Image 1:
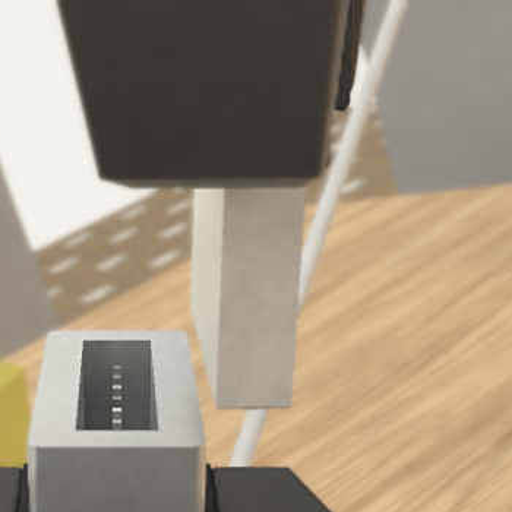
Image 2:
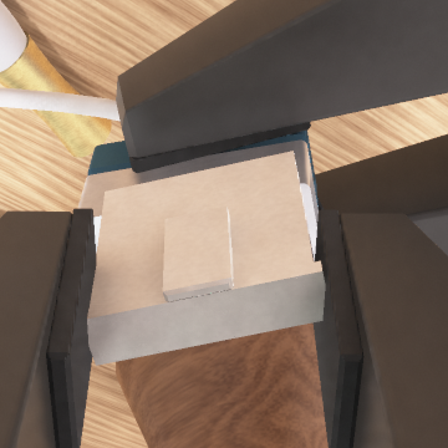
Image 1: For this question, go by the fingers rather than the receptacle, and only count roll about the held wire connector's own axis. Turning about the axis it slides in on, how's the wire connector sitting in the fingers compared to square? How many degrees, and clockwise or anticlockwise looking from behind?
14 degrees anticlockwise

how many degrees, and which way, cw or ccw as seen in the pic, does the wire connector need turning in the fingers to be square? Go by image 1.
14° cw

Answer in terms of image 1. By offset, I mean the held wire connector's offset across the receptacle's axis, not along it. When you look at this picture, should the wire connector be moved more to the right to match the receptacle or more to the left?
left

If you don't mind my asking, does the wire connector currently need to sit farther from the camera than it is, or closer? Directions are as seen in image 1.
farther

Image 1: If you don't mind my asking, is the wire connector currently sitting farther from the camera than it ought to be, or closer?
closer

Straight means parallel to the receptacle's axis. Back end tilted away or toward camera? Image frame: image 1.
toward
